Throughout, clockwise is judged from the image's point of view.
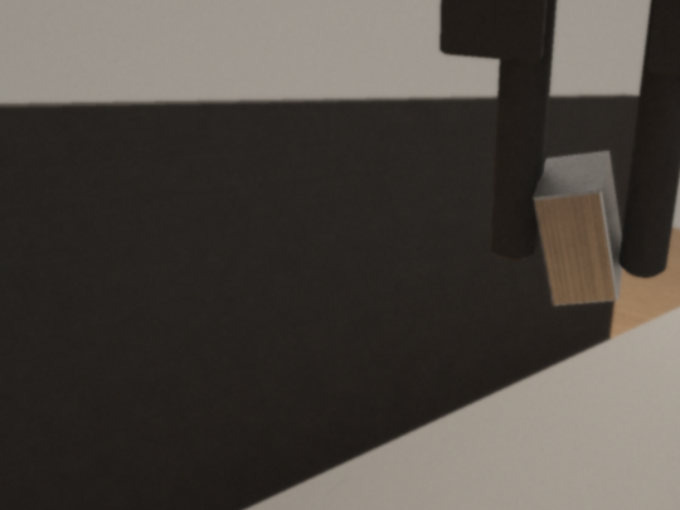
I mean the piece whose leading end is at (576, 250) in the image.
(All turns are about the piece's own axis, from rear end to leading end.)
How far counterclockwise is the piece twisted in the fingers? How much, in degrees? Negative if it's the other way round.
14
